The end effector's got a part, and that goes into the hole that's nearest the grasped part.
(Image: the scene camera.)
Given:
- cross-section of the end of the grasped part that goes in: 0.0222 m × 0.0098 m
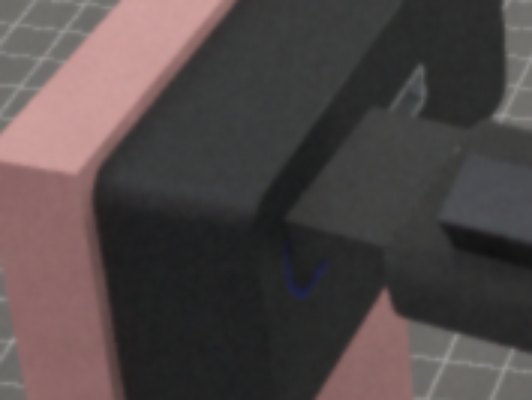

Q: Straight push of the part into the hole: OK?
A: No. Swing the part's back end 4.4° up in the image and 9.1° away from the camera, pivoting on its tip. Twist it 10.4° clockwise, as seen from its back end. Shift the part 5 mm down in the image and 4 mm away from the camera. Then guide it straight in.
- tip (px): (335, 188)
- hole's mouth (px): (324, 227)
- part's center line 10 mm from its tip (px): (401, 205)
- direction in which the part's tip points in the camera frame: [-0.92, -0.22, 0.34]
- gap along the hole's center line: 2 mm
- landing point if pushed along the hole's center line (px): (319, 185)
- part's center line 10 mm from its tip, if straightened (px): (407, 200)
